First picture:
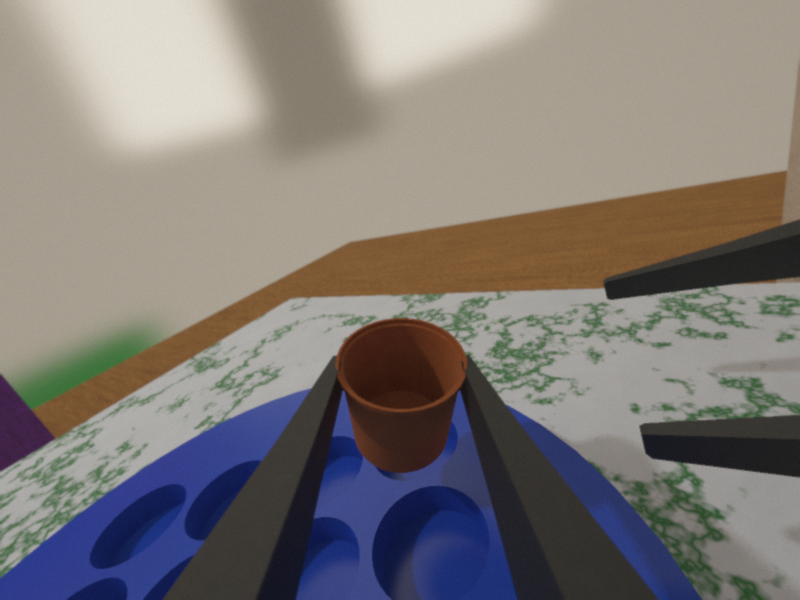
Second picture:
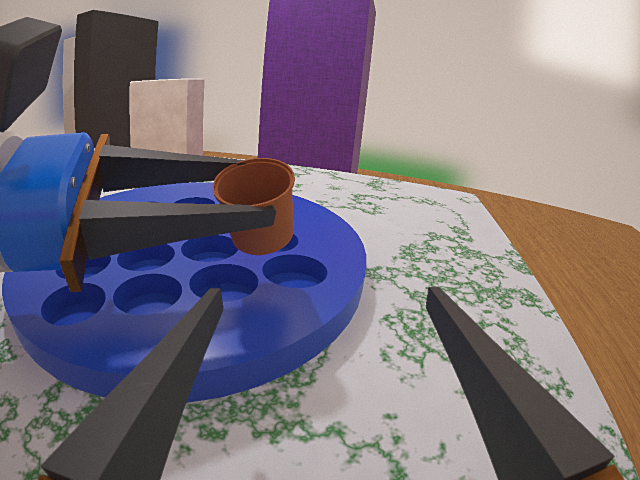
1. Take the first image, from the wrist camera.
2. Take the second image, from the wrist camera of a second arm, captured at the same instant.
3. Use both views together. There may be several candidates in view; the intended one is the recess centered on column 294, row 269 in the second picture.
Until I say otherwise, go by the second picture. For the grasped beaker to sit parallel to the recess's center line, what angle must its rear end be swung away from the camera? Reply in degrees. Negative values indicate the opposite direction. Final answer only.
19.6

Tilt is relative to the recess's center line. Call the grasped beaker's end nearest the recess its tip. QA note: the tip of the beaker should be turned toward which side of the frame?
Left

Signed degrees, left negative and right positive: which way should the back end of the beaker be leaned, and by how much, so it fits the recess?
+7.7°

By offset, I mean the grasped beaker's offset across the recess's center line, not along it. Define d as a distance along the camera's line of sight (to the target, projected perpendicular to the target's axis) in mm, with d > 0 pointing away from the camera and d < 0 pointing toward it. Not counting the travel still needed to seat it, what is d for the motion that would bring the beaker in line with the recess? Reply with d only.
9
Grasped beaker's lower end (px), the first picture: (401, 427)
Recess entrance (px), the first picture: (414, 442)
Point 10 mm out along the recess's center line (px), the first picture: (408, 427)
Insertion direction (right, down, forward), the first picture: [0.29, 0.89, 0.35]
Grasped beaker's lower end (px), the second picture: (262, 232)
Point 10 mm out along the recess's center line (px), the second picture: (295, 257)
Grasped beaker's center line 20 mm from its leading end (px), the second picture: (257, 207)
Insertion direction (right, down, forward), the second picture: [-0.10, 0.91, 0.41]
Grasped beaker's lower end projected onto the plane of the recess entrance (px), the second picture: (261, 275)
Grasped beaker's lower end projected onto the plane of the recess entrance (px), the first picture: (421, 481)

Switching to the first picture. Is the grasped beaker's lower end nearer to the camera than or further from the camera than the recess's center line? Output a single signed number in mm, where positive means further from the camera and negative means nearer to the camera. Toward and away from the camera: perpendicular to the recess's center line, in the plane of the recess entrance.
-24

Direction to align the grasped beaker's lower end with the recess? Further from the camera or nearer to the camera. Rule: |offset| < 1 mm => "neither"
Further

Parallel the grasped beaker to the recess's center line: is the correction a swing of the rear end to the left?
Yes

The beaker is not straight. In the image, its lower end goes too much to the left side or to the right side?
left
